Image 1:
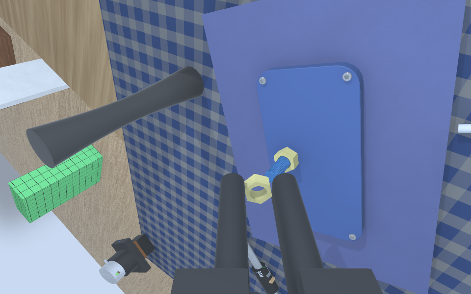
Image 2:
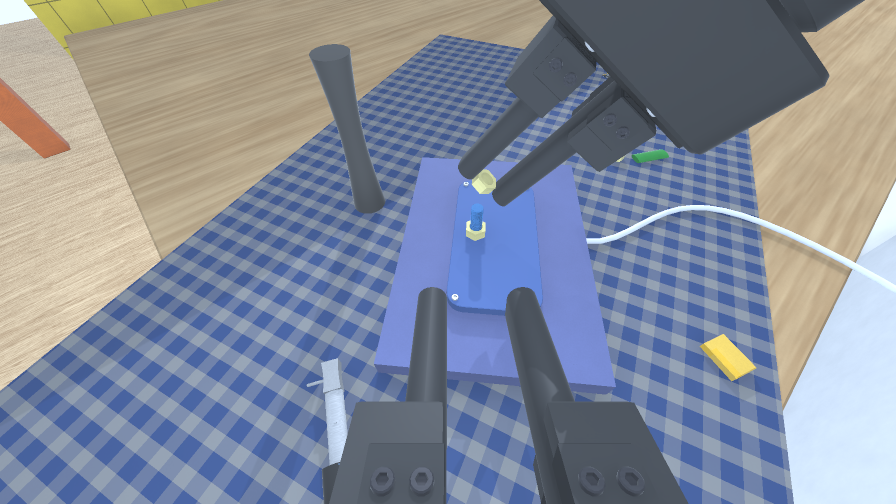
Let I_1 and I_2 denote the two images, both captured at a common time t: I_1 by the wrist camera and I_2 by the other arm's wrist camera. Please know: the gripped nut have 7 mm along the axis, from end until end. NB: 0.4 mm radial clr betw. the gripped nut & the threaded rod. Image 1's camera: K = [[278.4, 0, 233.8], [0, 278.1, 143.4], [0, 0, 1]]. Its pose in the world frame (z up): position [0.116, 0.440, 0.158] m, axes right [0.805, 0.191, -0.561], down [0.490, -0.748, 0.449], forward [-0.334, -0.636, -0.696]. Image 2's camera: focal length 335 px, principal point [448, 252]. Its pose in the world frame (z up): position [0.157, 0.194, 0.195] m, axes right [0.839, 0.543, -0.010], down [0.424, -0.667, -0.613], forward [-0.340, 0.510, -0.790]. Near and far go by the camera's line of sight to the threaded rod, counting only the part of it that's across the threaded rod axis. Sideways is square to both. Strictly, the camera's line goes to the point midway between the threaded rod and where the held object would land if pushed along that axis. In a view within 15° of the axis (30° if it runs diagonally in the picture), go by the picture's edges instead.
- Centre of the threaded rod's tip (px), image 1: [270, 177]
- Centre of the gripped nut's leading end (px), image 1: [257, 184]
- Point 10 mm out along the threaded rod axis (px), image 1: [261, 187]
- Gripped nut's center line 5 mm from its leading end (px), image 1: [258, 190]
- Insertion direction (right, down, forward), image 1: [0.56, -0.45, 0.70]
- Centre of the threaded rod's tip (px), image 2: [477, 207]
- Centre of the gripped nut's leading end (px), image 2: [480, 185]
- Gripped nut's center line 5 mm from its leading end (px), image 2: [485, 180]
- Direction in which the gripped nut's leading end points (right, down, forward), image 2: [-0.53, 0.40, 0.75]
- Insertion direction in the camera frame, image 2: [0.01, 0.61, 0.79]
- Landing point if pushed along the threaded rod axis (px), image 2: [478, 202]
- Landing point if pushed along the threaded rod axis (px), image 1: [270, 170]
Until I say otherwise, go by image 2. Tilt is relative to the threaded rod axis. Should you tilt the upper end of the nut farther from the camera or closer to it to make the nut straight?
farther
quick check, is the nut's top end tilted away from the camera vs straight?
no
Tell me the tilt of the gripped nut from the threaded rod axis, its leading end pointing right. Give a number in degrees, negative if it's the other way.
-34
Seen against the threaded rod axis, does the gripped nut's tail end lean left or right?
Right
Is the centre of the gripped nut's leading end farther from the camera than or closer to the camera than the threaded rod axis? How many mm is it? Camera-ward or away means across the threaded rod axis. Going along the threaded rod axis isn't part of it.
4.9 mm farther
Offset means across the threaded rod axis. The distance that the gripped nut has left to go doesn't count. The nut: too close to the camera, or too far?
Too far
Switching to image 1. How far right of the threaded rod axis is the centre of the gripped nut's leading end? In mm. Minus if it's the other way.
-2.7
